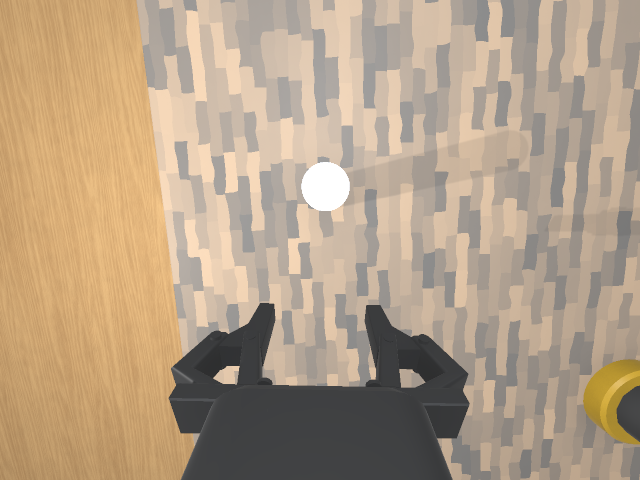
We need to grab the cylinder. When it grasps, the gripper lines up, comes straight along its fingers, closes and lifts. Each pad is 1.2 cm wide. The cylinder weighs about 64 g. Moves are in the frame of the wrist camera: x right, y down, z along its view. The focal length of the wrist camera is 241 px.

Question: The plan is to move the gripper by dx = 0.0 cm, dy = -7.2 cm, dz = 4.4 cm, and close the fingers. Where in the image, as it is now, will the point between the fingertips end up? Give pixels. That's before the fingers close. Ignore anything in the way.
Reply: (320, 195)

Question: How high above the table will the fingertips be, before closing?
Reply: 7.5 cm

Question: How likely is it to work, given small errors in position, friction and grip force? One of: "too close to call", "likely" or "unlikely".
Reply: likely

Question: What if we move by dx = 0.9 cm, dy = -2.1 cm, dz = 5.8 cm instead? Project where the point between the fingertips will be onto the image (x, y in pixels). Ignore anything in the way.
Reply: (331, 263)

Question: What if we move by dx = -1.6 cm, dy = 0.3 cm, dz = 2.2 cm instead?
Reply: (295, 306)

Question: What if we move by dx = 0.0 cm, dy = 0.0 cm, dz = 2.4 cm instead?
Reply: (320, 301)

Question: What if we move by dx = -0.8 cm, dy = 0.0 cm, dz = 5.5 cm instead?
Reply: (310, 291)

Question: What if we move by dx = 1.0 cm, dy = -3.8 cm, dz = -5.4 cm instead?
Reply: (351, 243)

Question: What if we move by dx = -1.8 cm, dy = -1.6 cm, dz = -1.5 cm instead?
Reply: (281, 290)

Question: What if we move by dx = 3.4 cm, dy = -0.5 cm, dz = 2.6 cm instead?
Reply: (372, 293)

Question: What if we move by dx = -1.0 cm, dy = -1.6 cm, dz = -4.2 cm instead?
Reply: (293, 303)
